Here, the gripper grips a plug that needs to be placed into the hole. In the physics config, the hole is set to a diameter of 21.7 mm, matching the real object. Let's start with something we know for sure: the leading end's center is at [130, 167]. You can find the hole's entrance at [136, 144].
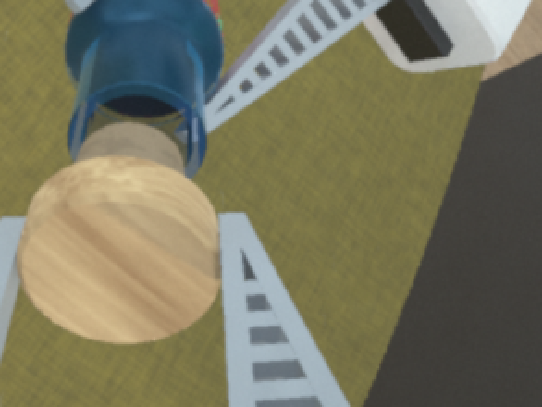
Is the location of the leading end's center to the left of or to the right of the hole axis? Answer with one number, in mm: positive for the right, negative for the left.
-0.9

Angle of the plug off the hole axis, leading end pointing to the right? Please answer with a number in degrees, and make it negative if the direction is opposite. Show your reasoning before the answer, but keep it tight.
Leading end at [130, 167]
20 mm back along its center line: [121, 239]
If it were straight, that would be at [123, 240]
The difference has a component of 2.0 px to the left
At about 6.71 px/mm, that's 2.0 / 6.71 = 0.3 mm
Its rear end leans asin(0.3 / 20) = 1° that way, so its leading end points to the right
Answer: 1

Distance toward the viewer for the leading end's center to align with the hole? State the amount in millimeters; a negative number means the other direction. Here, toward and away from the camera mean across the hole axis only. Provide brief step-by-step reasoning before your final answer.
Leading end at [130, 167], hole at [136, 144]
Gap along the axis ≈ 16.2 mm
Pushed straight in, it lands at [134, 120]
Its miss has a component of 23.1 px toward the viewer
Scale that way ≈ 4.46 px/mm
Offset = 23.1 / 4.46 = 5.2 mm
Answer: -5.2

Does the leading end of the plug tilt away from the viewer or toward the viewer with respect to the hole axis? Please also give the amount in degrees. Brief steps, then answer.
Leading end at [130, 167]
20 mm back along its center line: [121, 239]
If it were straight, that would be at [123, 240]
The difference has a component of 0.2 px toward the viewer
At about 5.09 px/mm, that's 0.2 / 5.09 = 0.0 mm
Its rear end leans asin(0.0 / 20) = 0° that way
Answer: 0°

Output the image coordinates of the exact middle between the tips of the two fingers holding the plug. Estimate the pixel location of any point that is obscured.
[122, 228]

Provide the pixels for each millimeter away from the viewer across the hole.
4.4

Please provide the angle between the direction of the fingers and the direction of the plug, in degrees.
0
